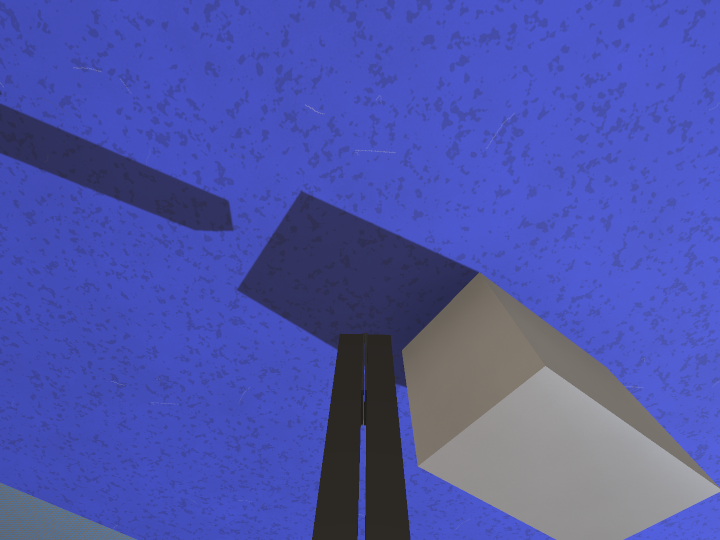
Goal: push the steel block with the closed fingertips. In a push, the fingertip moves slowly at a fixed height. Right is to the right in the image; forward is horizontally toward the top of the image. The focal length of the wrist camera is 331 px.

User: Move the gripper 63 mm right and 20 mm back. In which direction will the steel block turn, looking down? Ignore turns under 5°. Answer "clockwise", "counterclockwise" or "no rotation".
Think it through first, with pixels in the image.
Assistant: The push goes from [364, 349] to [530, 394].
In the image, it goes mostly right.
The center of mass is at [531, 407]. Projected to the push's height, it's at [554, 448].
The push's line passes above the center of mass.
Pushing right, above the center of mass, turns it clockwise.
Answer: clockwise
